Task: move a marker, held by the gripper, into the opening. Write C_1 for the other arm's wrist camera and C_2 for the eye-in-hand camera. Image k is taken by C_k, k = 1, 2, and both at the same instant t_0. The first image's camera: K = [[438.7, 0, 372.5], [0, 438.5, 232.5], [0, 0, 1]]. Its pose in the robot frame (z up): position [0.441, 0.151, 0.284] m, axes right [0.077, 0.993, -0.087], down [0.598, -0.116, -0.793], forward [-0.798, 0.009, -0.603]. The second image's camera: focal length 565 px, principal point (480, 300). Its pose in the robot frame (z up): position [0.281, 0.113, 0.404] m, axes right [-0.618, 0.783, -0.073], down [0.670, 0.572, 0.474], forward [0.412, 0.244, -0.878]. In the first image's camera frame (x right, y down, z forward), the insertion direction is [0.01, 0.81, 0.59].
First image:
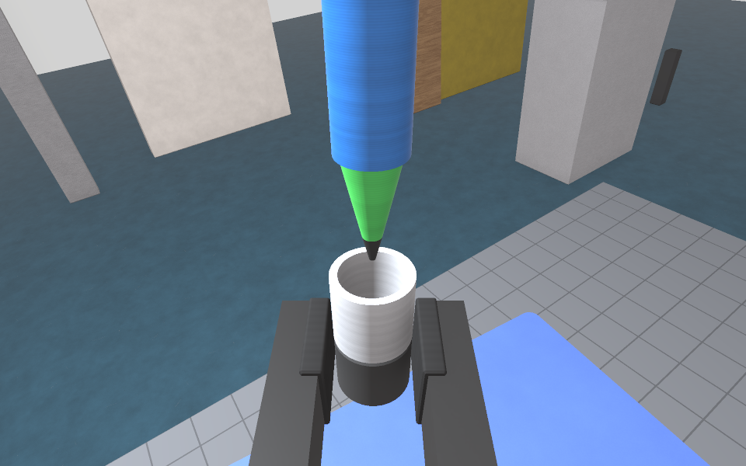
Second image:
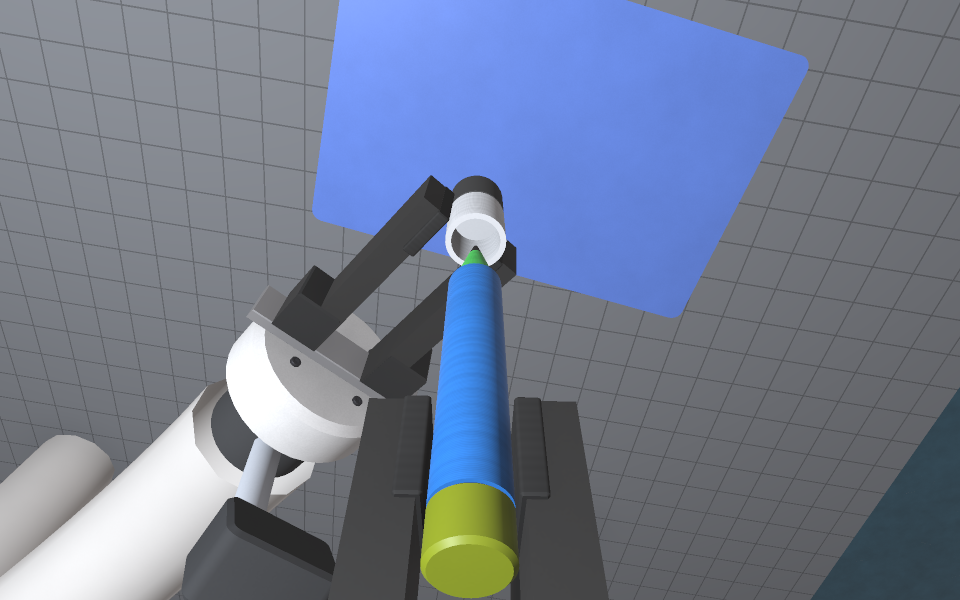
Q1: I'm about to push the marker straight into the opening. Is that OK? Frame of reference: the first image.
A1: Yes. It's lined up and straight, so slide it straight in.
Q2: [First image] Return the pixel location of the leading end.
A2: (372, 258)
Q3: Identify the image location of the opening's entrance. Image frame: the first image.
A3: (372, 273)
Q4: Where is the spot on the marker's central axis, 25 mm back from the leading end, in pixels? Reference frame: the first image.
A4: (371, 171)
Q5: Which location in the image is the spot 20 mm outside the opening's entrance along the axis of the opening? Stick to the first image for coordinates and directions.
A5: (372, 209)
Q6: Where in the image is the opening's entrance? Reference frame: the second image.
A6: (475, 241)
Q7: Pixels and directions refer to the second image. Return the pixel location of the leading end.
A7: (475, 247)
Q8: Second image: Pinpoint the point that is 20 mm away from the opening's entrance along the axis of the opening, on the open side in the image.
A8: (475, 266)
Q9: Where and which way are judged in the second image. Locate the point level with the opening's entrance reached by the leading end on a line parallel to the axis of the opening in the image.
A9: (475, 241)
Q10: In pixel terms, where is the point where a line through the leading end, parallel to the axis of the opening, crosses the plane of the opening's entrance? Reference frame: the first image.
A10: (372, 273)
